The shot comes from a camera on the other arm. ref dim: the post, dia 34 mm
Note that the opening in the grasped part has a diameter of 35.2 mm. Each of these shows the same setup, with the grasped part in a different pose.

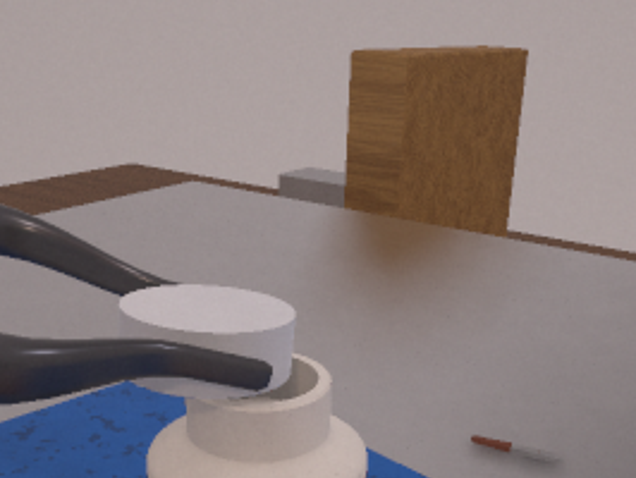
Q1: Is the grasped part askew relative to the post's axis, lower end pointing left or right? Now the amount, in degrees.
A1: left, 4°

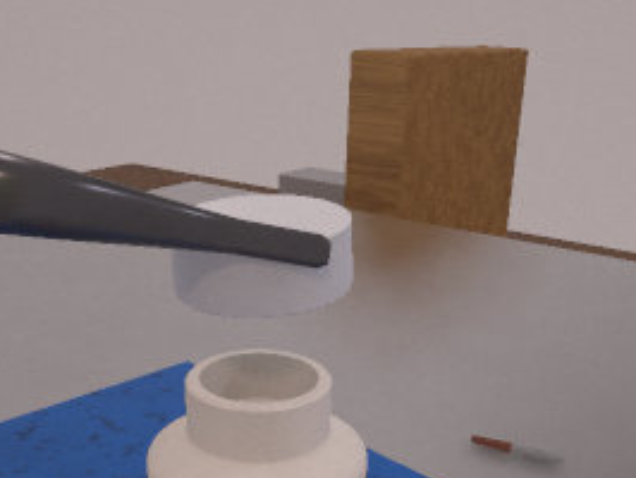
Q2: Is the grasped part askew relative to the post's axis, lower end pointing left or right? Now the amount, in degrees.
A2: right, 4°

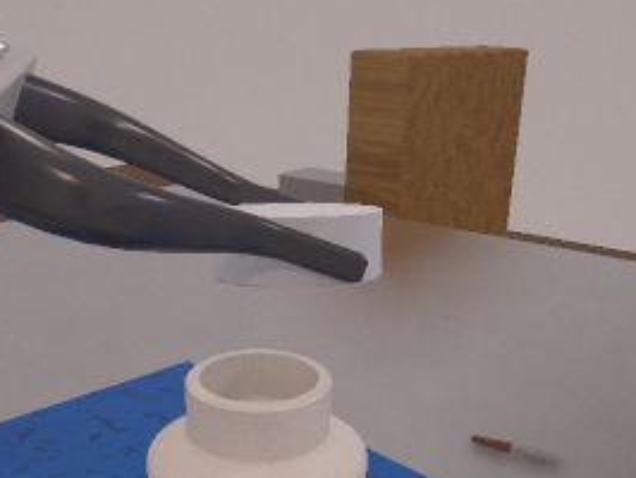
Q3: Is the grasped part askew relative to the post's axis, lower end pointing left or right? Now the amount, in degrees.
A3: right, 2°

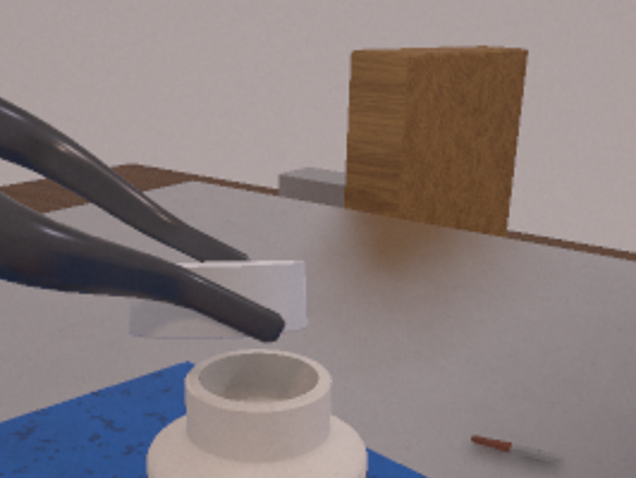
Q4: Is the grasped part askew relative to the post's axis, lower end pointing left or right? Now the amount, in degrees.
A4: right, 2°

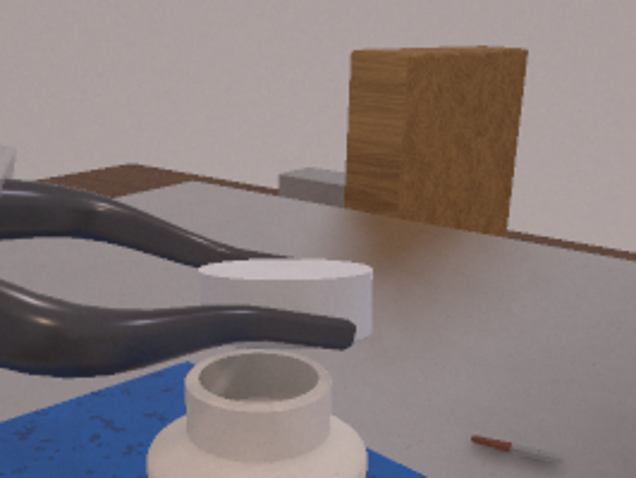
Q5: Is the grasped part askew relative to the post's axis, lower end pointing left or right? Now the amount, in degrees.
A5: right, 2°

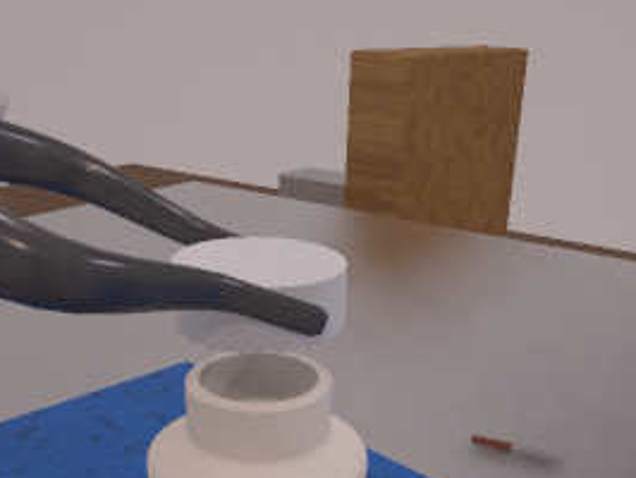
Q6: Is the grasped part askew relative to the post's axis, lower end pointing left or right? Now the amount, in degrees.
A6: 0°

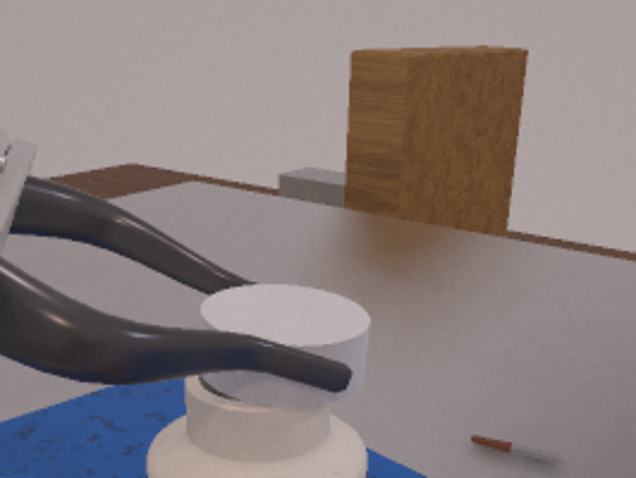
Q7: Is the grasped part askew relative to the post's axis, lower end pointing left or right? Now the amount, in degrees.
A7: left, 3°

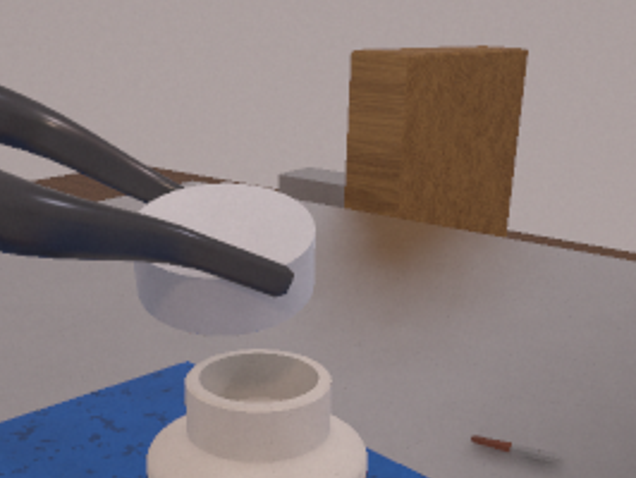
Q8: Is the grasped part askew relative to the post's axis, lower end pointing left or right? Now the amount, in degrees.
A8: right, 2°
